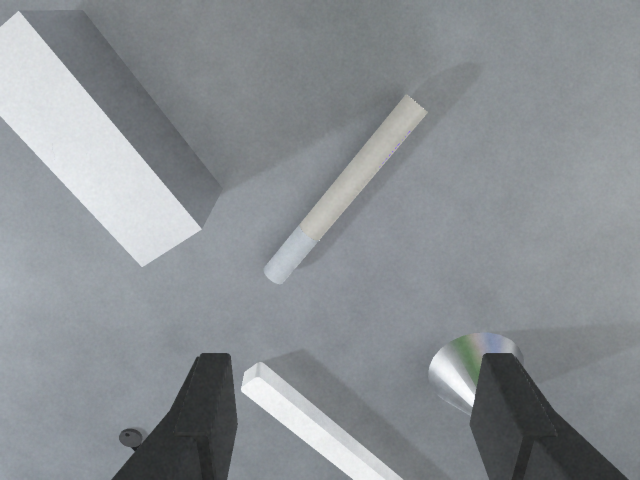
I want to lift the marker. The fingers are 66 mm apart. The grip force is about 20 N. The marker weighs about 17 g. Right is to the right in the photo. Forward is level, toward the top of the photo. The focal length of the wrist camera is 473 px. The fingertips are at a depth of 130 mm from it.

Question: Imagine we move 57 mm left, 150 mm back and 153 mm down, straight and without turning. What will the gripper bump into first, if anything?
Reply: Nothing
